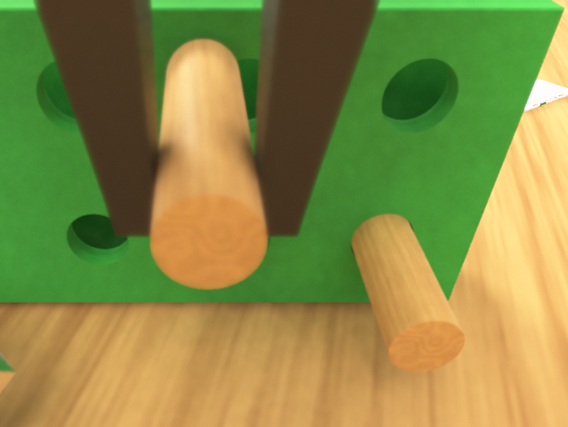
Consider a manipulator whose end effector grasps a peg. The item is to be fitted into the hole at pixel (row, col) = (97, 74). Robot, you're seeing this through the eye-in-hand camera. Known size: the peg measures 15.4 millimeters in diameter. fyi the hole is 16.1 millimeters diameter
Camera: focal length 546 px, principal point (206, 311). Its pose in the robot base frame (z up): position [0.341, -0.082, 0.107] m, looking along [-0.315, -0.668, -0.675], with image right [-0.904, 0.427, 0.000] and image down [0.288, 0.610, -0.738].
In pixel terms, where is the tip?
(202, 78)

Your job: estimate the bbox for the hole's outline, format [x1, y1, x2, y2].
[36, 58, 111, 132]

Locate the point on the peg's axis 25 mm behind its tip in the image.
(204, 131)

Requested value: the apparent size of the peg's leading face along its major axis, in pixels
75

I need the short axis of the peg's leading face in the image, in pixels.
73

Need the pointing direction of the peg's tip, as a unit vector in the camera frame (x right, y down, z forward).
[-0.02, -0.69, 0.73]

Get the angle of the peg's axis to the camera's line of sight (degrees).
20

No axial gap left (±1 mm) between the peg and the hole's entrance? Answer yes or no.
Yes

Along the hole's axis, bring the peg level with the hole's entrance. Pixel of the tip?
(202, 77)

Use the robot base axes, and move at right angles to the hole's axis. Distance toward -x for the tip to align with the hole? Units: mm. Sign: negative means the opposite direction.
-25.1

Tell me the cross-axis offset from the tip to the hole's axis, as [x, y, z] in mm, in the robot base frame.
[25.1, -11.9, -4.2]

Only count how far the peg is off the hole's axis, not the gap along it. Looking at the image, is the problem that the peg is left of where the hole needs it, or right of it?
It's right of it.

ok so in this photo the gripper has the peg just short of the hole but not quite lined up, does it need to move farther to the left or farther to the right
farther to the left

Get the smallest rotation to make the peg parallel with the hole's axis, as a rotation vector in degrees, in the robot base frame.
[1, 0, -1]

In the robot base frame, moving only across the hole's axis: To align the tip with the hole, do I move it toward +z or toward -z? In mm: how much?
4.2 mm -z

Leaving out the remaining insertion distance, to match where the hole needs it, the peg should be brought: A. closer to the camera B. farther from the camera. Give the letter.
B

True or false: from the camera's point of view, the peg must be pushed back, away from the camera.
True

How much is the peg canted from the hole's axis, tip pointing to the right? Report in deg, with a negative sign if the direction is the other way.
-1

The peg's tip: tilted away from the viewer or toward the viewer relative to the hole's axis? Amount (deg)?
1 degree toward

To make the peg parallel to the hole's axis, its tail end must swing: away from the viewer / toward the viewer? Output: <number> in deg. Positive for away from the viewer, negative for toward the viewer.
-1
